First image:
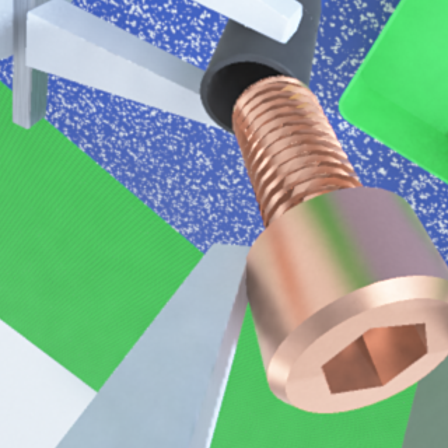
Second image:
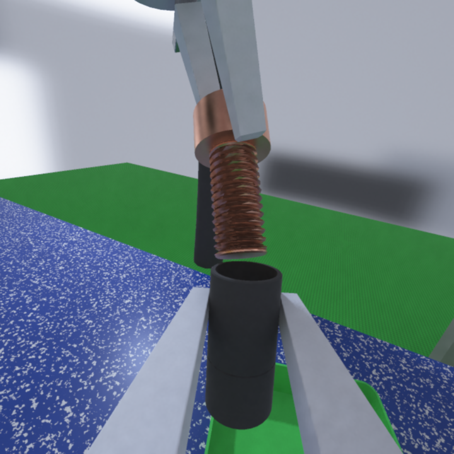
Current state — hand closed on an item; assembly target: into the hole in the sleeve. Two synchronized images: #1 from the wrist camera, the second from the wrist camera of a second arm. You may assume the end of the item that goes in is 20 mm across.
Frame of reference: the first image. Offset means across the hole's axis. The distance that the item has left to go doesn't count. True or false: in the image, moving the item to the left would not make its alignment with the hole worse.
True

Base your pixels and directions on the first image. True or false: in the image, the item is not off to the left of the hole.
True

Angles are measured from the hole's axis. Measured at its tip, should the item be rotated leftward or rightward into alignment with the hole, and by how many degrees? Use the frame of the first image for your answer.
Rightward, 21°

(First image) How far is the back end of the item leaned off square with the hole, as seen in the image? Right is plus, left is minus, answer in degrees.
21°

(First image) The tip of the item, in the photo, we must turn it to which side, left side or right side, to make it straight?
right
